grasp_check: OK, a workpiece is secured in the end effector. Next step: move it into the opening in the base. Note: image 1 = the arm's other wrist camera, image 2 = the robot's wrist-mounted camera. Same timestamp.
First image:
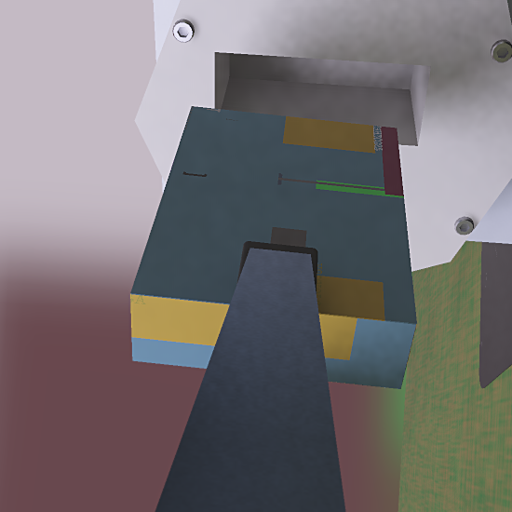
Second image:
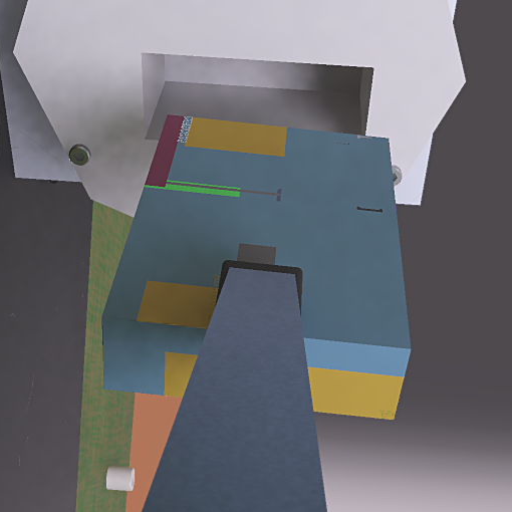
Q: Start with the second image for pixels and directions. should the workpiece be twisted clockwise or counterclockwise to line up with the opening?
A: counterclockwise
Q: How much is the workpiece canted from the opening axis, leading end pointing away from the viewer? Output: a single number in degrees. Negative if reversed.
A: 0
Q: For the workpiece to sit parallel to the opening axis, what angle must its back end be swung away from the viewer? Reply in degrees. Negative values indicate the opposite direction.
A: 0
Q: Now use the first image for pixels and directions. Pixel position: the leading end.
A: (291, 146)
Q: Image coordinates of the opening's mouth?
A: (319, 100)
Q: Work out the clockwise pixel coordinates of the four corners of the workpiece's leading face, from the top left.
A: (191, 105), (396, 127), (386, 184), (190, 163)
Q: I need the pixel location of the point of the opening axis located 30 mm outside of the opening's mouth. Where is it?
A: (316, 147)
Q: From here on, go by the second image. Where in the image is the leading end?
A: (274, 157)
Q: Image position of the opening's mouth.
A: (255, 104)
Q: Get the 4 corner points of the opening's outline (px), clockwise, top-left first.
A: (141, 52), (374, 67), (363, 154), (144, 139)
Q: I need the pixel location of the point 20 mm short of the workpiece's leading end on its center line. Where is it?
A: (270, 197)
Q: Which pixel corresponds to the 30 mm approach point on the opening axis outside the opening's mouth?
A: (247, 155)
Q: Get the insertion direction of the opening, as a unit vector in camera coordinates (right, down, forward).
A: [0.07, -0.65, 0.76]
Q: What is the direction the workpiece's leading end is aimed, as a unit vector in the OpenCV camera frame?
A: [0.07, -0.65, 0.76]
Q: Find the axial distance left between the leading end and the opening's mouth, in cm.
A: 3.0
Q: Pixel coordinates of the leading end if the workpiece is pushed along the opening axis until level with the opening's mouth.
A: (280, 106)
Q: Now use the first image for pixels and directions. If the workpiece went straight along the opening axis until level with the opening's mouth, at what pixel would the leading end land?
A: (296, 98)
